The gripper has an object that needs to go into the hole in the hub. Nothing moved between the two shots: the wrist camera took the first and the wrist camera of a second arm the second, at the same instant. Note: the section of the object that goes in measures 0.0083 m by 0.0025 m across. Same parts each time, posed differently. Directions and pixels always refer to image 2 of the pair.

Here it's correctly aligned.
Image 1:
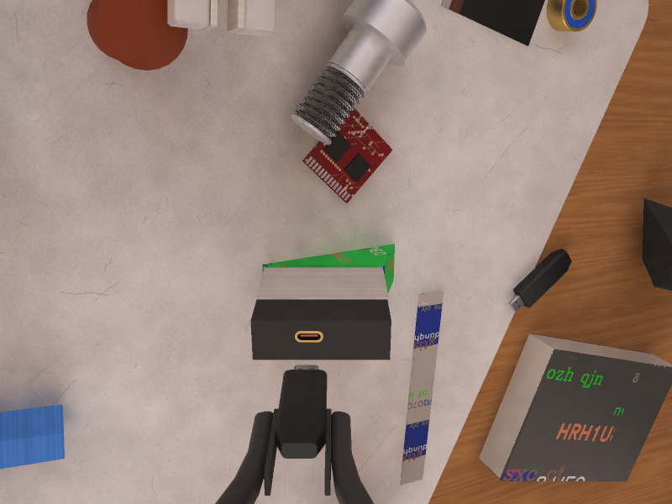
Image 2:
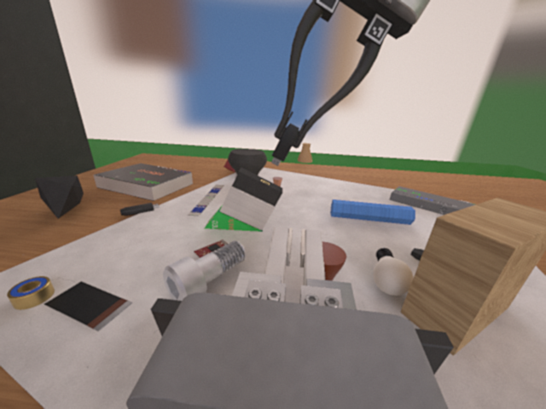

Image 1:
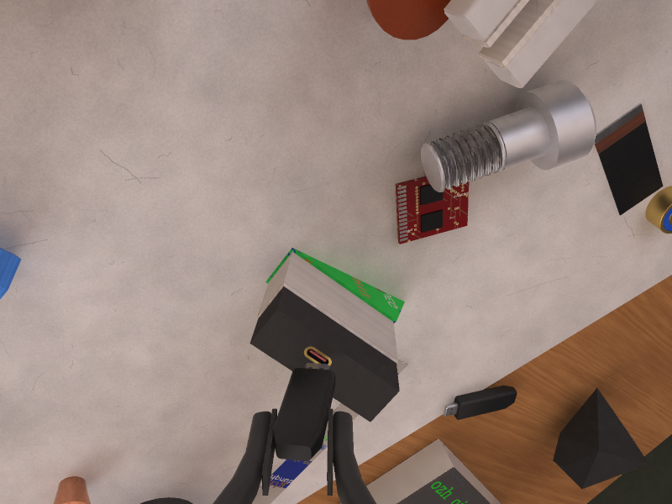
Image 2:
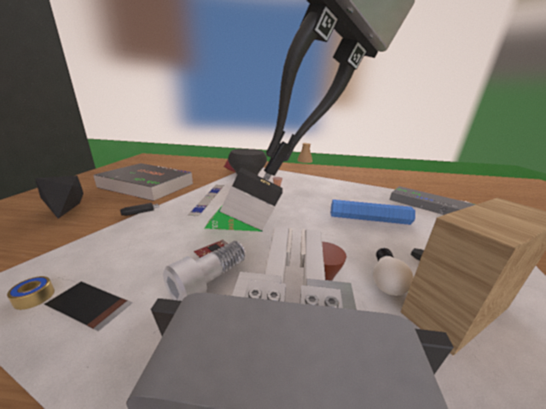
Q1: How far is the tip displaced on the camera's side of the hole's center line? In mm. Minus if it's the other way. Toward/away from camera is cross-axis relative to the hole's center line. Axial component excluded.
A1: -1

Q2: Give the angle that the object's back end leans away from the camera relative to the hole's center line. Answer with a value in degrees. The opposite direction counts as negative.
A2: 4

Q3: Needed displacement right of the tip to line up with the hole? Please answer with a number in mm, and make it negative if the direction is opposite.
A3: 1

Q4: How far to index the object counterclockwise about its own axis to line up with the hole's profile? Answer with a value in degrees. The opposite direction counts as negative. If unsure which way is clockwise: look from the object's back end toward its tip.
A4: -37

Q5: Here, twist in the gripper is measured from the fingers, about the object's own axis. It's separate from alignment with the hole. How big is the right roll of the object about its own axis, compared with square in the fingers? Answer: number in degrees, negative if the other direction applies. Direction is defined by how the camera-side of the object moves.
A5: 0

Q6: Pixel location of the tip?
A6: (265, 178)

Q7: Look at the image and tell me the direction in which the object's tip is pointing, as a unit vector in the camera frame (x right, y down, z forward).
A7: [-0.51, 0.81, 0.29]

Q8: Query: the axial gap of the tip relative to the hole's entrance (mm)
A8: 3 mm

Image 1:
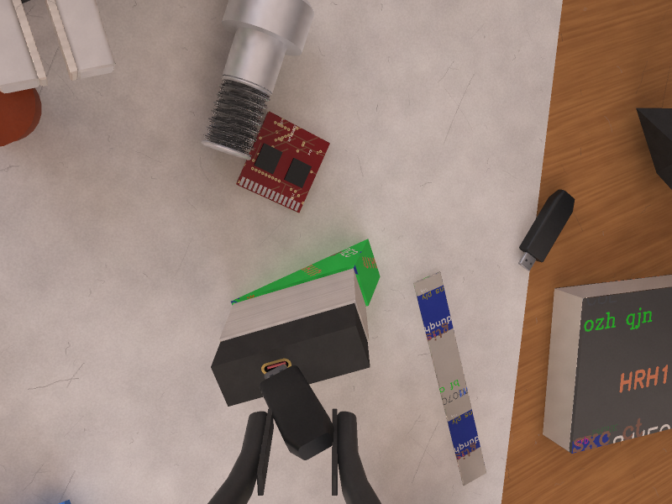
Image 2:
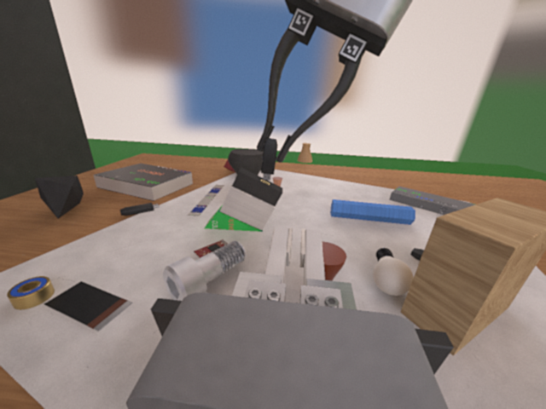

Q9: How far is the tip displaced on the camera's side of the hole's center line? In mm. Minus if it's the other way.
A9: 0

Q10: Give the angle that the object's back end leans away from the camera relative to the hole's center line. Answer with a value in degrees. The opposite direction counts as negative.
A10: 4

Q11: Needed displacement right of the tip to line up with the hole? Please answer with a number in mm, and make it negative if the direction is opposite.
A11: 0

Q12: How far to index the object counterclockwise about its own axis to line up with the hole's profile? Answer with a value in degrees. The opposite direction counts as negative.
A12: -3

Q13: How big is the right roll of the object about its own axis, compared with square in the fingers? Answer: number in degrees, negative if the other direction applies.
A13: 20

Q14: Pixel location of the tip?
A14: (266, 179)

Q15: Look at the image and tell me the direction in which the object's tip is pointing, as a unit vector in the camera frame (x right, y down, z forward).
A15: [-0.13, 0.94, 0.31]

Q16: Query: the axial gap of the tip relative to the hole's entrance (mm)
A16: 3 mm

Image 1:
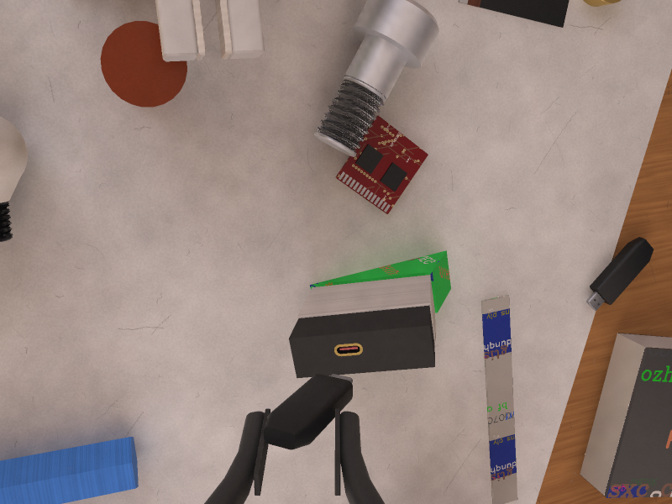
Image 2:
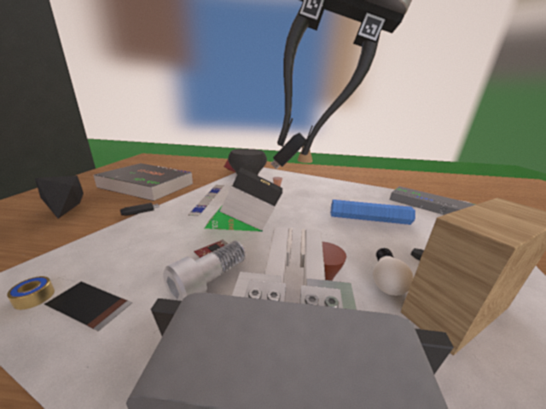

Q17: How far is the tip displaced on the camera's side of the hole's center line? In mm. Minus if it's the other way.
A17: -1

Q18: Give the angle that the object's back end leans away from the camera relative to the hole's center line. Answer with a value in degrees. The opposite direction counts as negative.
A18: -6

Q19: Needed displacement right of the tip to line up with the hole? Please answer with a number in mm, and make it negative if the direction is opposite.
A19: 0

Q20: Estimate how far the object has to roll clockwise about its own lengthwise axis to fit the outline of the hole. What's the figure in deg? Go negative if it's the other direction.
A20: -10

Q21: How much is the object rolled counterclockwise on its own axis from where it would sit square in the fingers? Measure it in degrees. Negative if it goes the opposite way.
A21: -2

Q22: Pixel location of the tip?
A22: (273, 166)

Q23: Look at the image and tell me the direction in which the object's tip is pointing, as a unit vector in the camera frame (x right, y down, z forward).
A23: [-0.66, 0.62, 0.43]

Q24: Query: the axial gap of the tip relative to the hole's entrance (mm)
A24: 19 mm

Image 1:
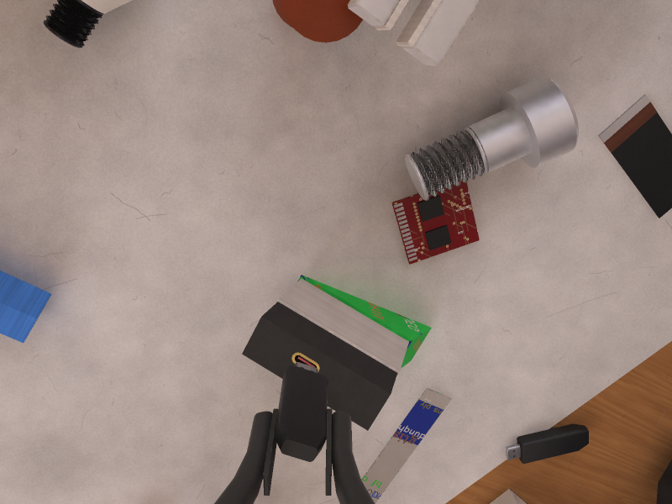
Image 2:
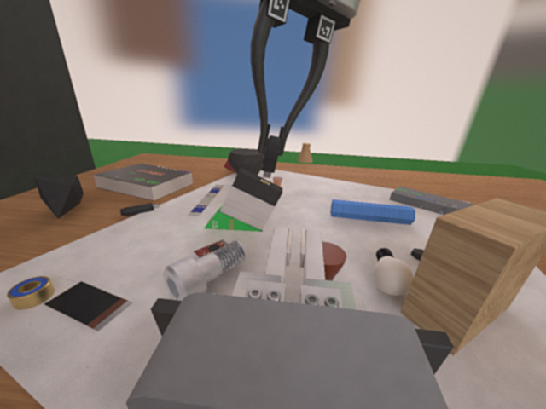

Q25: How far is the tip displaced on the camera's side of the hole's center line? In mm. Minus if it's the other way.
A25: 2

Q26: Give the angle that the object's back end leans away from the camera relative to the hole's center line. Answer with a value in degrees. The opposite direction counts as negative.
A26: 0

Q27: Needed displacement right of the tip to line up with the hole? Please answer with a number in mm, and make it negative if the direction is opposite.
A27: 1

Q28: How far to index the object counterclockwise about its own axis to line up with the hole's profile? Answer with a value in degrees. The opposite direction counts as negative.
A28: -6

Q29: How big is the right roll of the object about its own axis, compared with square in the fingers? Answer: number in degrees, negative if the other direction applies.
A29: -21

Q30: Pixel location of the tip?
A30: (266, 177)

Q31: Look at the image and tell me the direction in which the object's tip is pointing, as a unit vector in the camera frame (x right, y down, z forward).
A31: [-0.21, 0.90, 0.38]

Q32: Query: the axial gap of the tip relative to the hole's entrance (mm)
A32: 6 mm

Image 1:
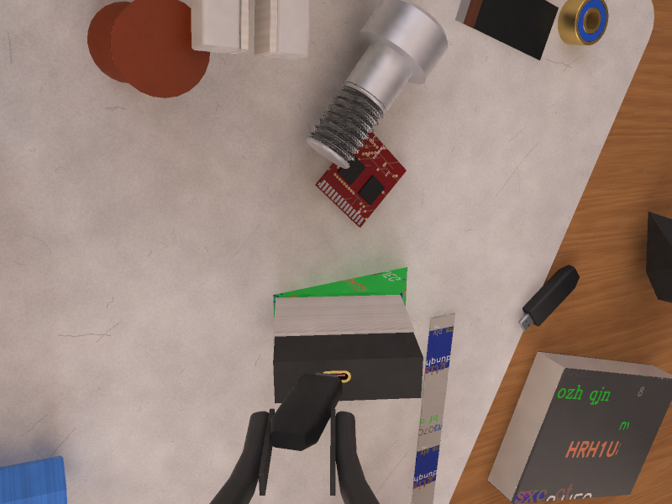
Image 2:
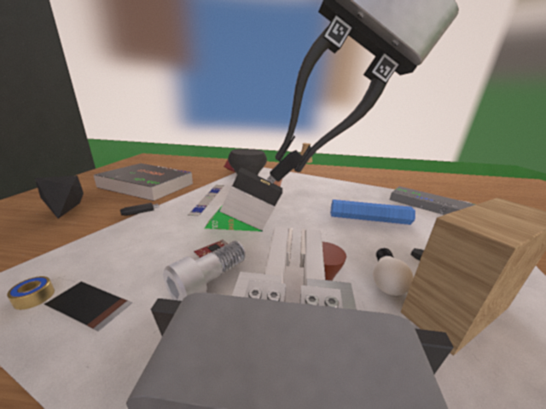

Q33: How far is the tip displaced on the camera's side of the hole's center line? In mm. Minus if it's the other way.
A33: 2

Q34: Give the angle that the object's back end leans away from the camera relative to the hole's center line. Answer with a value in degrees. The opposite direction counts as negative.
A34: -6

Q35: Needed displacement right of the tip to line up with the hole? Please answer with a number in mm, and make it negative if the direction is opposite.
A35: -4

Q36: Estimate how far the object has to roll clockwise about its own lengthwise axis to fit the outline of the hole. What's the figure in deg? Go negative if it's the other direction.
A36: 0

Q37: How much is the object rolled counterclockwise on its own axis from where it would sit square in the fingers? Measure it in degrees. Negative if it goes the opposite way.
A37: -1

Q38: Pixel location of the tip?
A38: (269, 181)

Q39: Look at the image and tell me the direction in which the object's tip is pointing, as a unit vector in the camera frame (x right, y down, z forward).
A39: [-0.69, 0.59, 0.42]

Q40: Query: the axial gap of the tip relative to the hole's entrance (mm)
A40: 4 mm
